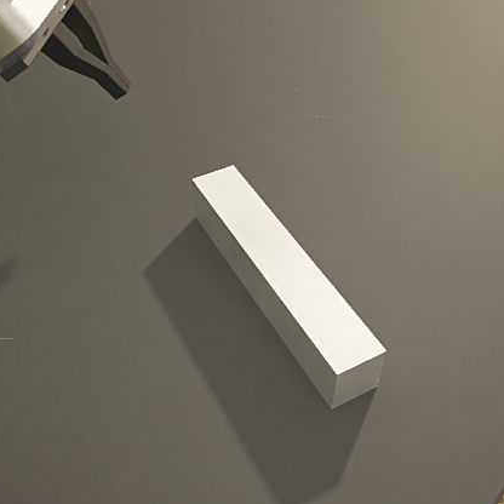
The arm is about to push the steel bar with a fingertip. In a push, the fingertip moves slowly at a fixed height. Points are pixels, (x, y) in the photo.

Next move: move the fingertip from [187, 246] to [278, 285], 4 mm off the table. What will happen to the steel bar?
It slides, and turns clockwise by about 15° (seen from above).
